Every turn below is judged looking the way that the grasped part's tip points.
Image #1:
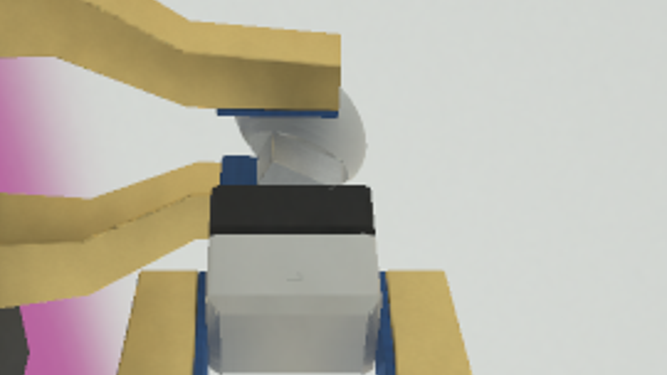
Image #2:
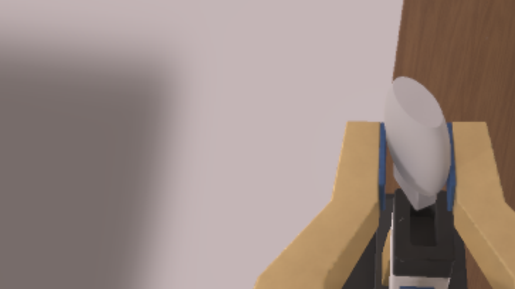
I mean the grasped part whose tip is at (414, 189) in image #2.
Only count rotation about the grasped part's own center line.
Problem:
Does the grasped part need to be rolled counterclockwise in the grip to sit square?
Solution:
no
